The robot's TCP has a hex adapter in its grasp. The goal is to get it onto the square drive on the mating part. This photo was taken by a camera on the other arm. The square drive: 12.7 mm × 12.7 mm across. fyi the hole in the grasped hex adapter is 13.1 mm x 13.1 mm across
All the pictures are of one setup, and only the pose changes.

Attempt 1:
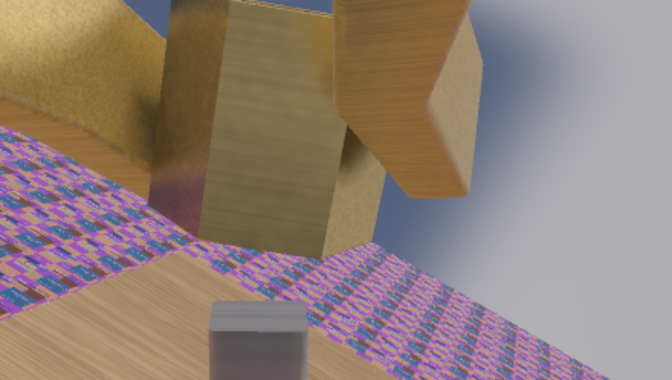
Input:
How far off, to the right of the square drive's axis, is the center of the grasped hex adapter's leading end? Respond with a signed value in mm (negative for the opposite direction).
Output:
0.1

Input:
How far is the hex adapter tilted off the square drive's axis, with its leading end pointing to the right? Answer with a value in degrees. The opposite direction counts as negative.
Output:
-8.7

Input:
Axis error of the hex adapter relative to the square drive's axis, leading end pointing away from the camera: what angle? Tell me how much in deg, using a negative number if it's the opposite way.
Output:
0.3

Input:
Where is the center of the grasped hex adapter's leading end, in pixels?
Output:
(260, 225)

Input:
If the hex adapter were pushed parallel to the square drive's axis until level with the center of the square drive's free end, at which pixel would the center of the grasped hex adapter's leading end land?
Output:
(259, 308)

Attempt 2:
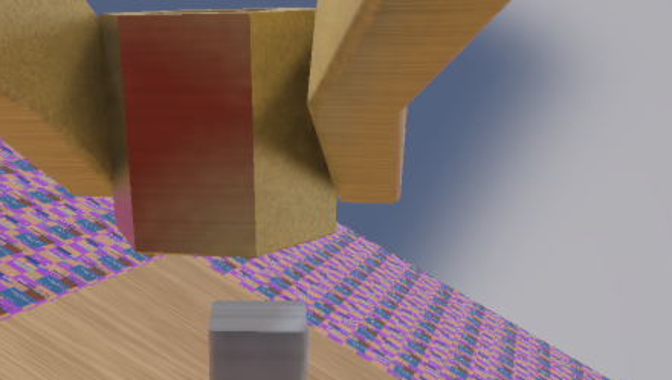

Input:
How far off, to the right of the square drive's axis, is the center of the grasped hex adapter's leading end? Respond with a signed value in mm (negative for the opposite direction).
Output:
-4.6

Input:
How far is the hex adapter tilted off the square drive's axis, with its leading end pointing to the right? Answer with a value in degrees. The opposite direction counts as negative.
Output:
1.8

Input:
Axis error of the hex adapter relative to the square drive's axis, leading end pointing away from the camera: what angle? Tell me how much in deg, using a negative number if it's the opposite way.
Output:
0.0

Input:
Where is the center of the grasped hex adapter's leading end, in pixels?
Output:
(223, 230)

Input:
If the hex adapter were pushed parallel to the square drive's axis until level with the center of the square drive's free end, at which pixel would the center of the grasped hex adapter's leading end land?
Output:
(223, 310)

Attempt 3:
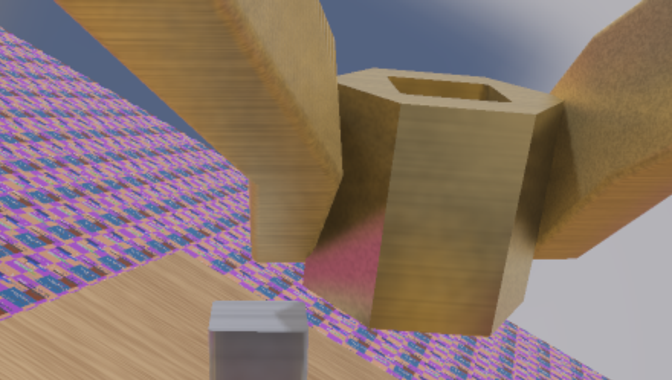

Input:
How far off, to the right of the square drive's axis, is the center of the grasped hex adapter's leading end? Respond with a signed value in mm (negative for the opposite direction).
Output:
20.3

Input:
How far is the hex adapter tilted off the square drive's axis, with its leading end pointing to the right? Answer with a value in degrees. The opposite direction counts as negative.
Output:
-4.5

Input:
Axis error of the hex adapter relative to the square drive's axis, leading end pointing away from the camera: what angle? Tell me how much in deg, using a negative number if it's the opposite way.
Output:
3.6

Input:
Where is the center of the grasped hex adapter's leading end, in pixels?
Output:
(413, 295)

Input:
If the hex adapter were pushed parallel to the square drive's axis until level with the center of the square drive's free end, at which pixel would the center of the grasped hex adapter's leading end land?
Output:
(412, 313)

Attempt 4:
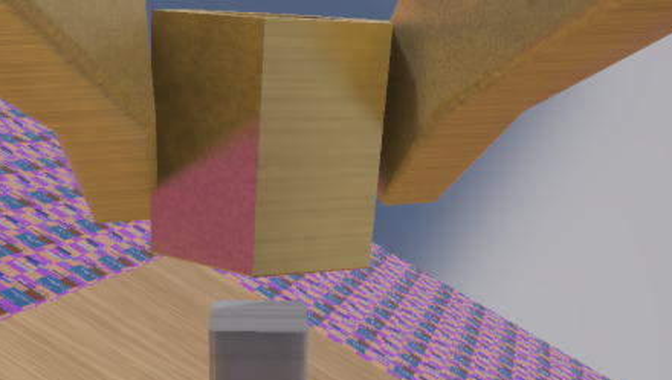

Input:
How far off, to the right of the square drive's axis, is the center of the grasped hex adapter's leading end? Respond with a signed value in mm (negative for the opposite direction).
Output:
0.7

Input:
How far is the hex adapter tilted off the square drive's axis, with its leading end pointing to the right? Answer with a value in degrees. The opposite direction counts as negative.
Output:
-2.5

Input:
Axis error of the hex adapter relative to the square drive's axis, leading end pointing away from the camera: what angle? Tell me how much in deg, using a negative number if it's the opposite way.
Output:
-0.2

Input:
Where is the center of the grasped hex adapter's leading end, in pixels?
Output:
(264, 245)

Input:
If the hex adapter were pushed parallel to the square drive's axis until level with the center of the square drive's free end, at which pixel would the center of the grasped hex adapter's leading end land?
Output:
(263, 326)

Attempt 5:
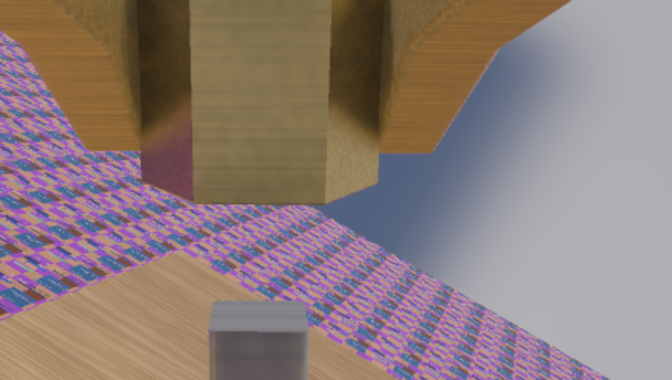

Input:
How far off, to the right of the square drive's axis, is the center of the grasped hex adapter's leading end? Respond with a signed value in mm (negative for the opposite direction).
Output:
0.0

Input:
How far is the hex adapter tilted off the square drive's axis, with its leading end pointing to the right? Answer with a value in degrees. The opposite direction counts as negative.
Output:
0.0

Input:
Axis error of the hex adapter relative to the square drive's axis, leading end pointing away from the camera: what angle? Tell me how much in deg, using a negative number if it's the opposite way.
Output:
0.0

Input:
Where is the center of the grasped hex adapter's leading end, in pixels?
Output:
(259, 183)

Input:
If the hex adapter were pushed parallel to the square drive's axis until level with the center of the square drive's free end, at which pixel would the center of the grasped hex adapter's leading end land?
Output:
(258, 315)

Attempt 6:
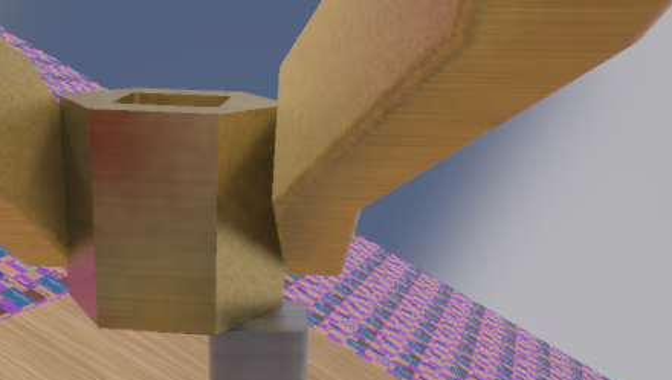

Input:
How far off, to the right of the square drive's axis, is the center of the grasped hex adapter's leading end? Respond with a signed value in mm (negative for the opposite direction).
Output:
-11.2

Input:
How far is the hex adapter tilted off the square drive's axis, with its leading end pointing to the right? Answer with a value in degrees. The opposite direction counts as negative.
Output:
-1.3

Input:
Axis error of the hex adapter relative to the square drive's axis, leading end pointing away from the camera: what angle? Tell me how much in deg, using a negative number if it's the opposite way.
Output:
0.1

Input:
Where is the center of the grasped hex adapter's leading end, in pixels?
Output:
(174, 301)

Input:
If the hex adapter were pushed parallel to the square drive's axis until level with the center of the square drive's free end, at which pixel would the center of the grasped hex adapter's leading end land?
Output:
(174, 304)
